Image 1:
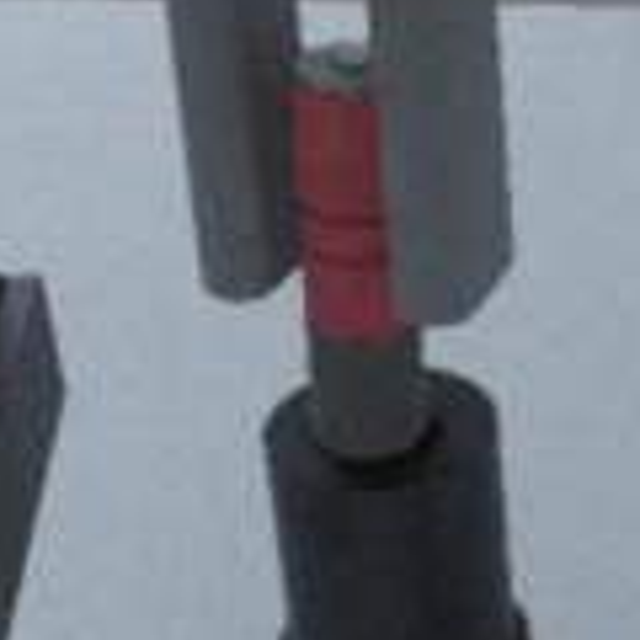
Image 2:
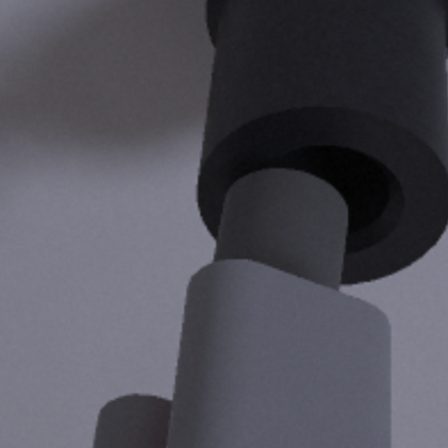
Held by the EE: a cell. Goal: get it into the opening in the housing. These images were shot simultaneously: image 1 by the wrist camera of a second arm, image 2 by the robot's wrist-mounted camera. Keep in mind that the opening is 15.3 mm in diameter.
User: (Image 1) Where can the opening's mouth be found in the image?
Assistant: (380, 424)

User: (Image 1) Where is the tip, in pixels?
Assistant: (369, 426)

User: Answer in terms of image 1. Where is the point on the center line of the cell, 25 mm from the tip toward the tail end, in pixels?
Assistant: (360, 254)

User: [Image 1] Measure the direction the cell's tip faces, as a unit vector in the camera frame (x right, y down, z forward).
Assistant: [0.00, 0.85, 0.53]

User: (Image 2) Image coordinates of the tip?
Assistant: (286, 208)

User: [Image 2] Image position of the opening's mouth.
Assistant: (324, 202)

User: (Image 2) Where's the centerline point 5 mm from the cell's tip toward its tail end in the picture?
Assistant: (281, 241)

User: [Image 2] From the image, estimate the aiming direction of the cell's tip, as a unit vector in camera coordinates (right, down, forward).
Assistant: [0.10, -0.78, 0.62]

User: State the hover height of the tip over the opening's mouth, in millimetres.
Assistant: 3

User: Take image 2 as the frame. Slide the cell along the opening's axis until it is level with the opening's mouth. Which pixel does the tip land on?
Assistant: (288, 192)

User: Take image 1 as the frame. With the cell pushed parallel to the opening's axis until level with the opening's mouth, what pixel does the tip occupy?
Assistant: (370, 443)

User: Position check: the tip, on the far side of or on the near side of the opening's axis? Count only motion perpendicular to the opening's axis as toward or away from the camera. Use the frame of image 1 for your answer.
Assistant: near side

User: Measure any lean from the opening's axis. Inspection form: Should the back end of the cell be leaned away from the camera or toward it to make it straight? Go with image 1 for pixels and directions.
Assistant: The back end should be leaned 4.2° away from the camera.

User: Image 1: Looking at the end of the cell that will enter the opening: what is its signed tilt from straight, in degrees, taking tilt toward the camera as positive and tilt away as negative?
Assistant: -4.2°

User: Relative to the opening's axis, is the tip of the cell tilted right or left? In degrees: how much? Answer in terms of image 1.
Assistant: 2.8° left
